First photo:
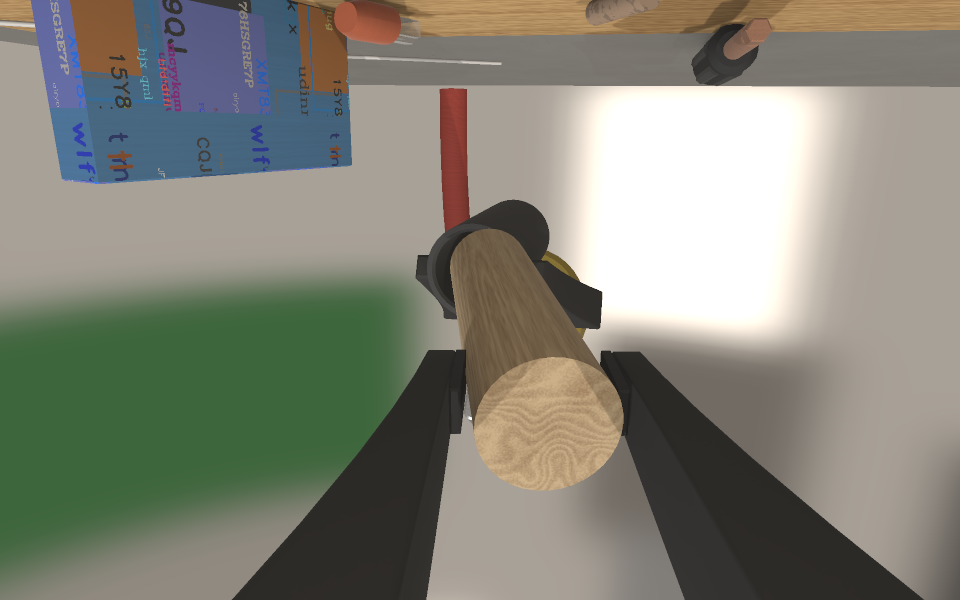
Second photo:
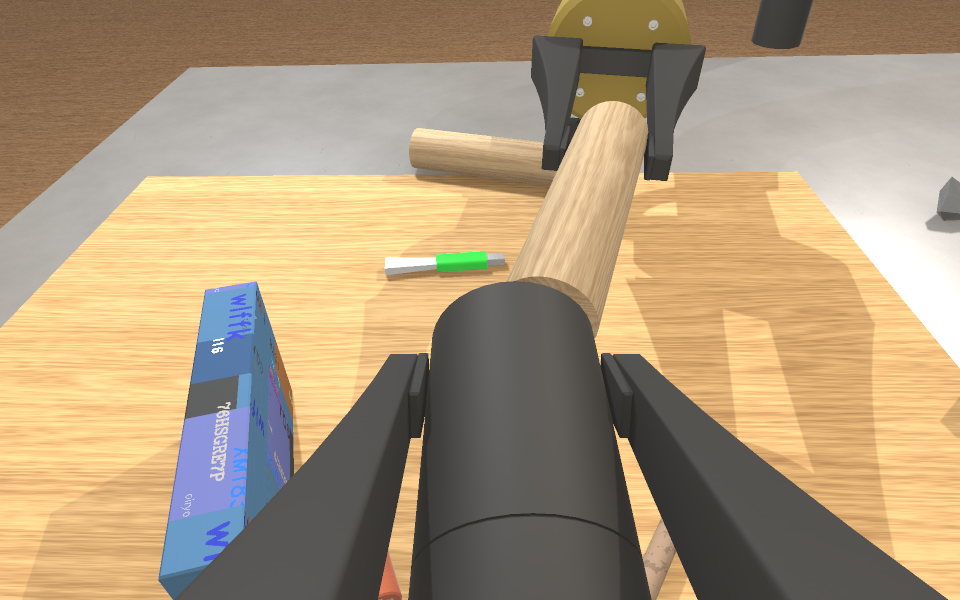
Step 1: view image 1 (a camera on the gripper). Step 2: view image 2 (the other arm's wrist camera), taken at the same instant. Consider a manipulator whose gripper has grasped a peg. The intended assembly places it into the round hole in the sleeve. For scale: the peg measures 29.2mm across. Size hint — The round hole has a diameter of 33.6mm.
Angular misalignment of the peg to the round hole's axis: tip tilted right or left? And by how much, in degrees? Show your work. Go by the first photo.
Tip at [488, 266]
50 mm back along its center line: [505, 311]
If it were straight, that would be at [452, 302]
The difference has a component of 51.6 px right
At about 3.27 px/mm, that's 51.6 / 3.27 = 15.8 mm
Its back end leans asin(15.8 / 50) = 18° that way, so its tip points left
Final answer: 18° left
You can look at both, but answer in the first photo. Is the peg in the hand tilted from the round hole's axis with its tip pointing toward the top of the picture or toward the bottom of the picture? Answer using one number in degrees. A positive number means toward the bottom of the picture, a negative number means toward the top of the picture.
-3
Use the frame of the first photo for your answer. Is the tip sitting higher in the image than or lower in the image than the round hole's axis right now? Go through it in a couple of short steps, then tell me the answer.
Tip at [488, 266], round hole at [473, 272]
Gap along the axis ≈ 18.4 mm
Pushed straight in, it lands at [498, 257]
Its miss has a component of 16.2 px toward the top of the picture
Scale that way ≈ 2.39 px/mm
Offset = 16.2 / 2.39 = 6.8 mm
Final answer: higher
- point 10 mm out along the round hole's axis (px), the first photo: [467, 277]
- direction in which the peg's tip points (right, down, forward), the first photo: [-0.09, -0.32, 0.94]
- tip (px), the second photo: [546, 317]
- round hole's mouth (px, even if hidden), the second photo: [512, 345]
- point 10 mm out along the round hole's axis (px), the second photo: [510, 319]
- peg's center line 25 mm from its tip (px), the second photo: [565, 264]
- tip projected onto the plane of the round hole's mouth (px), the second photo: [553, 364]
